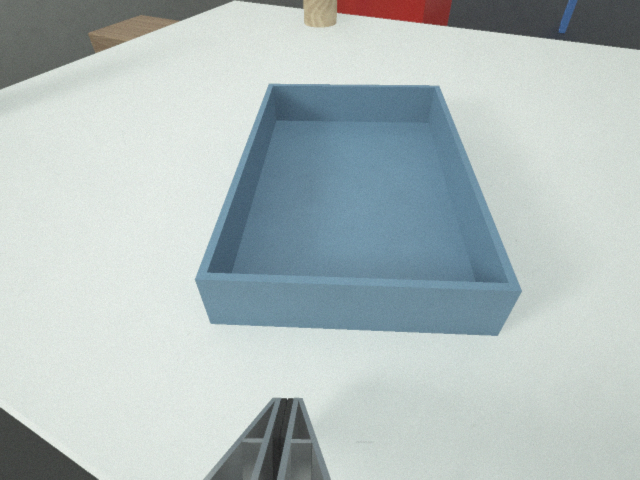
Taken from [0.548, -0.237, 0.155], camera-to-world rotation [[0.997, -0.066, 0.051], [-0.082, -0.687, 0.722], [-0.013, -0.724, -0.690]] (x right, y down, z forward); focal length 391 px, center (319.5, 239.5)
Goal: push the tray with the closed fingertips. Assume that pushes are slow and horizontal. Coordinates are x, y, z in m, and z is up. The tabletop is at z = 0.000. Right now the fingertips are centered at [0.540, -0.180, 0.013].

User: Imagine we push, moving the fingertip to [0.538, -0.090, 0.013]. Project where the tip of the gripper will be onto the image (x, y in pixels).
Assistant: [281, 245]

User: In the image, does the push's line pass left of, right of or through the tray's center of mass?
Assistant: Left of it

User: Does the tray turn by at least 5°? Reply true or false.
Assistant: true

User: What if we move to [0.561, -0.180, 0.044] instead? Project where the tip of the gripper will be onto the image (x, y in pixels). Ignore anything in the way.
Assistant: [350, 373]

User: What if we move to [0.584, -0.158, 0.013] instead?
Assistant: [398, 355]

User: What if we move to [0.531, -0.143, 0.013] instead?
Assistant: [264, 332]

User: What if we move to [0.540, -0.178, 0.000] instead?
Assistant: [290, 429]
